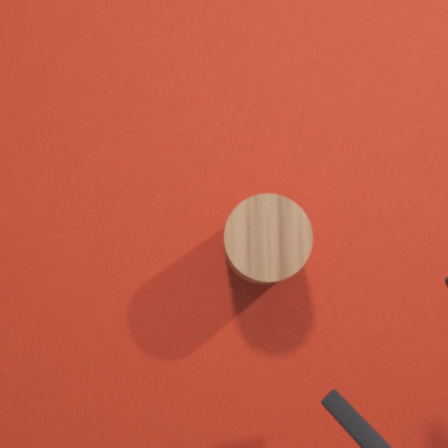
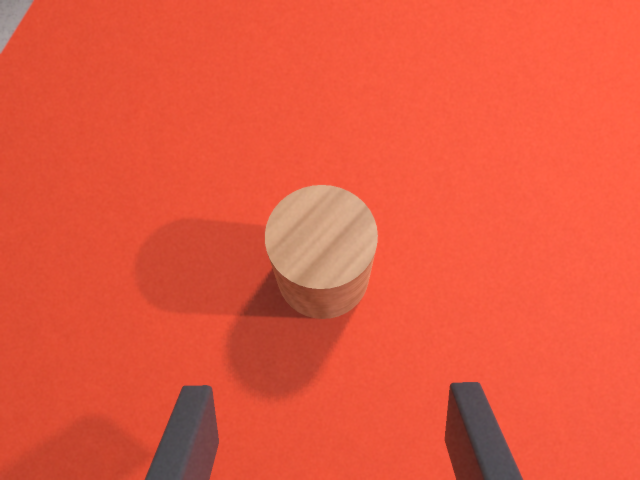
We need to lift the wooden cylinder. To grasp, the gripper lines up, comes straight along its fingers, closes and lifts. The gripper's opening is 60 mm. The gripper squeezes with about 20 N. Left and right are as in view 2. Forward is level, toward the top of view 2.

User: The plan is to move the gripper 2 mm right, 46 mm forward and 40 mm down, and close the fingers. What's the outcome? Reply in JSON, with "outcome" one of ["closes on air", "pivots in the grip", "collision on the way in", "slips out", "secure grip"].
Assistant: {"outcome": "slips out"}

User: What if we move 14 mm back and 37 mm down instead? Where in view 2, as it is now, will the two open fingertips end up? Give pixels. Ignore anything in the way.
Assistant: (237, 466) and (425, 465)

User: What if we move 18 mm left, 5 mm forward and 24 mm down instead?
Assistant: (174, 402) and (368, 400)

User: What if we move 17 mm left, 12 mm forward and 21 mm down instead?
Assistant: (178, 377) and (372, 375)

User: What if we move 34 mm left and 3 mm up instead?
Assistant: (82, 414) and (316, 411)

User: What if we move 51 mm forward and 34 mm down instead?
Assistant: (247, 271) and (412, 269)

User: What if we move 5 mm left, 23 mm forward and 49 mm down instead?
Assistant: (236, 356) and (398, 354)

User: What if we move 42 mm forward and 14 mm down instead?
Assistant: (236, 276) and (424, 273)

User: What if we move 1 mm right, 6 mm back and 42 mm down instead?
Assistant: (243, 439) and (422, 438)
